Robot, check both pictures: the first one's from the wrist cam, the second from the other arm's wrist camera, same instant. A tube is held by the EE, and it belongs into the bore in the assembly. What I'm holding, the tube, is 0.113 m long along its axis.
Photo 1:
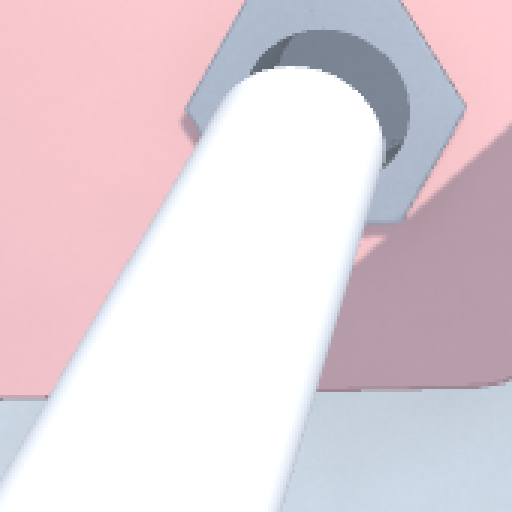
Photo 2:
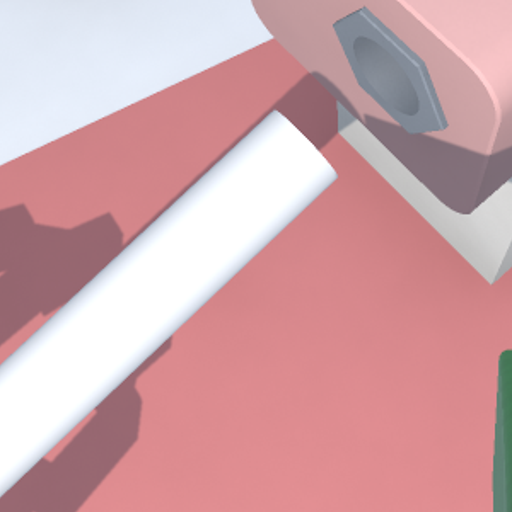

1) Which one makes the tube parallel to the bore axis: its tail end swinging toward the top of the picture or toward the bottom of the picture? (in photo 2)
Up
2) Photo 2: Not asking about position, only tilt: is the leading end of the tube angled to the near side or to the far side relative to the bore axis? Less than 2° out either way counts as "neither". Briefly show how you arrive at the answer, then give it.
If it were straight, the tube would be seen about 75° from end-on
It's seen about 85° from end-on
Its tail end leans 85 - 75 = 10° to the far side, so its leading end points to the near side
So: Near side
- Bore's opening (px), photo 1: [326, 109]
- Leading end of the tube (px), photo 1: [297, 146]
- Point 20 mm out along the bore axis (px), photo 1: [299, 134]
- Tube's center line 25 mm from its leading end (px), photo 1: [261, 230]
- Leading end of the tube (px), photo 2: [306, 143]
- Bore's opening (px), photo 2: [385, 76]
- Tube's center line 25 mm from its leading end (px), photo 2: [220, 224]
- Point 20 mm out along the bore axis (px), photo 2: [317, 131]
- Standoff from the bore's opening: 23.5 mm
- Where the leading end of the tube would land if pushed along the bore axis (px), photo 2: [386, 79]
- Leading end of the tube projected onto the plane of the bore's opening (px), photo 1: [329, 116]
